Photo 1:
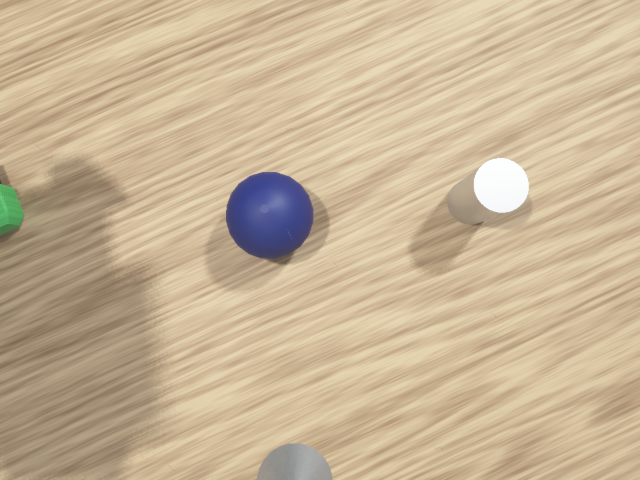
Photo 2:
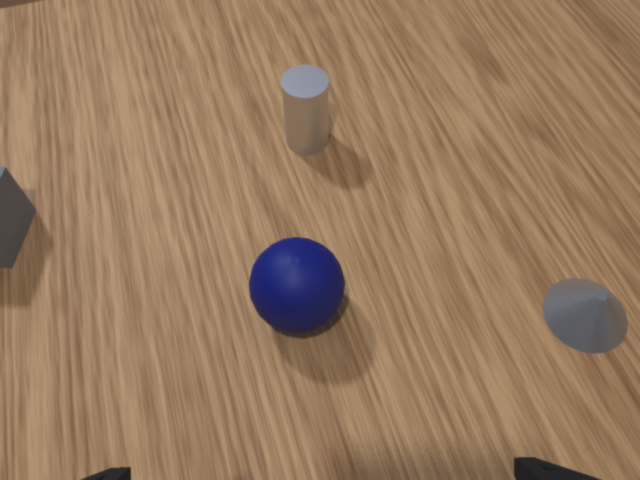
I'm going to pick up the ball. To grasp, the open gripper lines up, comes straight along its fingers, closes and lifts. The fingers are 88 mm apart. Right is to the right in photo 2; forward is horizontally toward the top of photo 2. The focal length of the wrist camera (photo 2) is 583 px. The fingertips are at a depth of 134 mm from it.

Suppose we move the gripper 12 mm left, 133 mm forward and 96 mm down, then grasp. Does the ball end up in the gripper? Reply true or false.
false

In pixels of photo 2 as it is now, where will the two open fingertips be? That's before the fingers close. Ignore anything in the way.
(208, 225) and (387, 221)

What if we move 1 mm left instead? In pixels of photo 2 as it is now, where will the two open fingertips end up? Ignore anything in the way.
(128, 476) and (511, 466)

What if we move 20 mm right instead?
(219, 476) and (602, 466)

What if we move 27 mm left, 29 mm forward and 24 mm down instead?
(78, 387) and (381, 379)
